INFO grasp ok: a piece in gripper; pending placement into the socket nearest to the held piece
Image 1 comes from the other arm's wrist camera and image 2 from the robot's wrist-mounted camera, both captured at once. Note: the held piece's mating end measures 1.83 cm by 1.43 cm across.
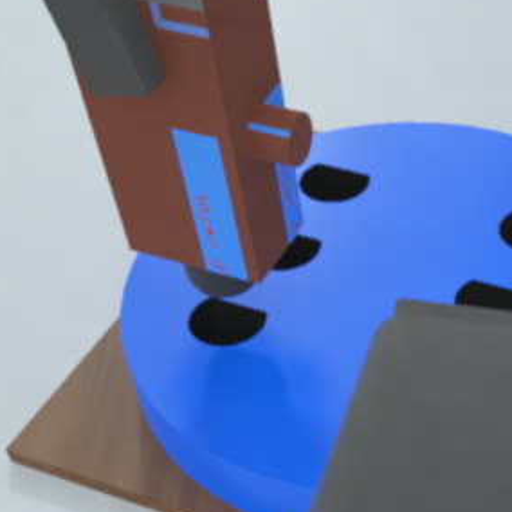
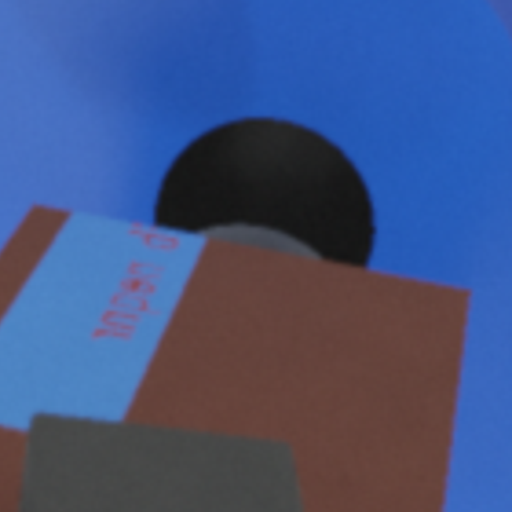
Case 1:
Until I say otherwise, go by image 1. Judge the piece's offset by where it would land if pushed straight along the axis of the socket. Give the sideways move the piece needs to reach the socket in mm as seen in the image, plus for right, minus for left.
-2.0 mm
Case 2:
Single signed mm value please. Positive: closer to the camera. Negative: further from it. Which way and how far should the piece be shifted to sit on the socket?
4.0
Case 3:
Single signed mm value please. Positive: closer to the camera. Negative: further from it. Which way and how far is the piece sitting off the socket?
-4.0
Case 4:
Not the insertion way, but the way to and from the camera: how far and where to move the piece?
4.0 mm closer to the camera
